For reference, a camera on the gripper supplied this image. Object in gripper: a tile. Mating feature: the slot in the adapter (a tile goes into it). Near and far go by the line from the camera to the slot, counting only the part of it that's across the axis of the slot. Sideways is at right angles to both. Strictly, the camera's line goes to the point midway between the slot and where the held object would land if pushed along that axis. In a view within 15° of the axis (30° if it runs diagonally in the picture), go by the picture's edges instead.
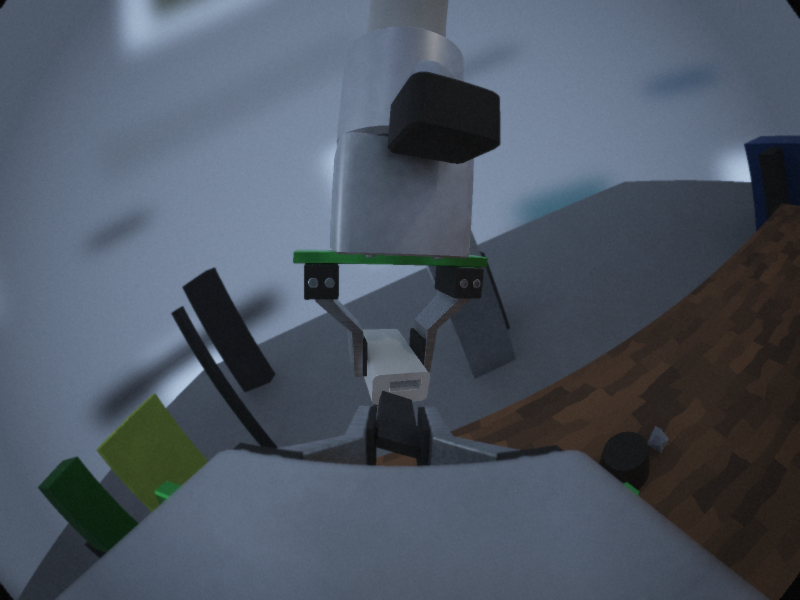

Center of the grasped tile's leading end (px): (395, 399)
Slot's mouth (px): (405, 385)
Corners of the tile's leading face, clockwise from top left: (382, 390), (411, 399), (408, 407), (379, 398)
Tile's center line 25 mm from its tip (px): (396, 418)
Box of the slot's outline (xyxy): [390, 379, 421, 391]
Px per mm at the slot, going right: 1.9
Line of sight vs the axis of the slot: 37°
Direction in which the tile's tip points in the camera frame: [-0.01, 0.01, 1.00]
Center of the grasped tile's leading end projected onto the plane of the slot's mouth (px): (391, 391)
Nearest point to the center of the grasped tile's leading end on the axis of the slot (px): (409, 393)
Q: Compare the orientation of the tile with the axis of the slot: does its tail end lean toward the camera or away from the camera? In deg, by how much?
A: Toward, 21°
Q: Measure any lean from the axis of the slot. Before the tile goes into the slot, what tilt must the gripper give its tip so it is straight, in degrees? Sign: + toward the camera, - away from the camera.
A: +21°
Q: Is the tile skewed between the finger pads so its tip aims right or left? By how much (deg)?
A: 0°
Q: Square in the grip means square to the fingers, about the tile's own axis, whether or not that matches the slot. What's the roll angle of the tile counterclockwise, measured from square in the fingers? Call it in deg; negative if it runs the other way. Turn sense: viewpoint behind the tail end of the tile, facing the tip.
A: -18
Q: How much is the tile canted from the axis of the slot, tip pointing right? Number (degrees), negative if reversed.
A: 6
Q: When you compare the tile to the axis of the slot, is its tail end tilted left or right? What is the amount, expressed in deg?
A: Left, 6°
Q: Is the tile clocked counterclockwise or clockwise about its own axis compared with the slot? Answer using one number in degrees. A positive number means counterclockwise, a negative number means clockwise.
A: -17
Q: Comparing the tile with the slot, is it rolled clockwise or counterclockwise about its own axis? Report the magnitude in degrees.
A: Clockwise, 17°
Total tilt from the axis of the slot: 21°
